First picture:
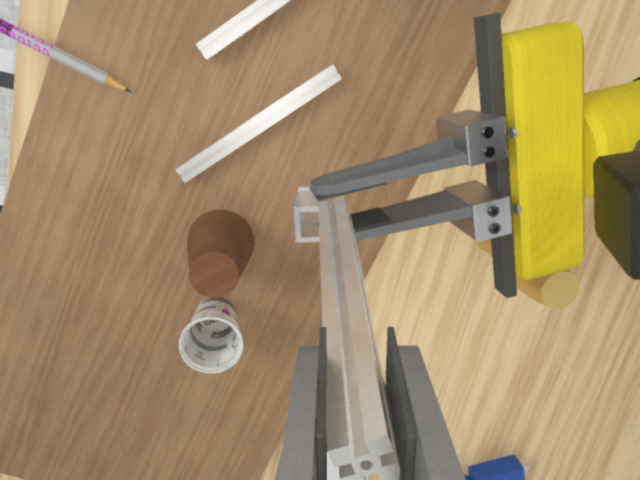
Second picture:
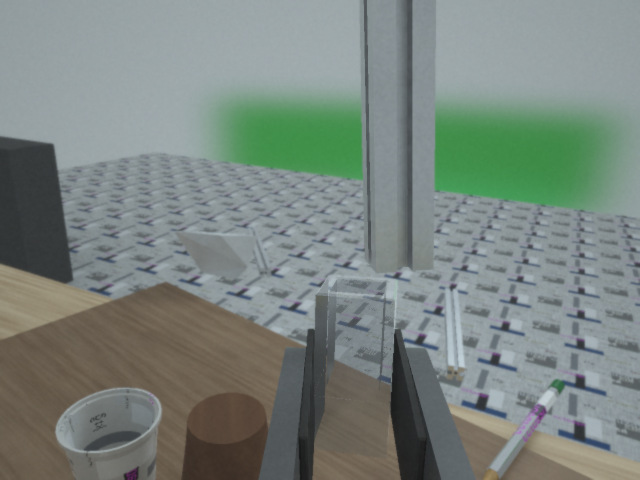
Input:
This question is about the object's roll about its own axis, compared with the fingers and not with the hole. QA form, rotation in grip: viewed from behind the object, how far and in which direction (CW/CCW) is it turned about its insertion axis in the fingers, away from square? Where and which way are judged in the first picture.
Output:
18° CCW
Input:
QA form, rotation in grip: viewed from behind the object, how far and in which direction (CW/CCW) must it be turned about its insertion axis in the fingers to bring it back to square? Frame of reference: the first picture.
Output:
18° CW
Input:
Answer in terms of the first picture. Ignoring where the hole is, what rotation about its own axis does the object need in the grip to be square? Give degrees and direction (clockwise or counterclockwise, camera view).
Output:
18° clockwise
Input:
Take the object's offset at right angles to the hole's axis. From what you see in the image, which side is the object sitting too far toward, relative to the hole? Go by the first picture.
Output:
The right
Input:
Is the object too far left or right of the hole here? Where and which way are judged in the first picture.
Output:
right
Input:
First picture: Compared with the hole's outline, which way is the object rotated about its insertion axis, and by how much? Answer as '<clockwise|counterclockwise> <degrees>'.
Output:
counterclockwise 17
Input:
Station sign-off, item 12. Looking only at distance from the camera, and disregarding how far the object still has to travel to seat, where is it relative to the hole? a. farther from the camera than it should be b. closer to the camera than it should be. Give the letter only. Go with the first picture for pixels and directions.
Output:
b
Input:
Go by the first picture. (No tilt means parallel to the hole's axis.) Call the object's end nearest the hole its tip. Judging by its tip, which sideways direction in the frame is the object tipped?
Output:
Left
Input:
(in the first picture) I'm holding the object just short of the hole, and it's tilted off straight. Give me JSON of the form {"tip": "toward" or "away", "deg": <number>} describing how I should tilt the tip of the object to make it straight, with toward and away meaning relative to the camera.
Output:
{"tip": "away", "deg": 3}
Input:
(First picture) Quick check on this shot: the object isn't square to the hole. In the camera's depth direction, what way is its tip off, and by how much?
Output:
Toward the camera, 3°
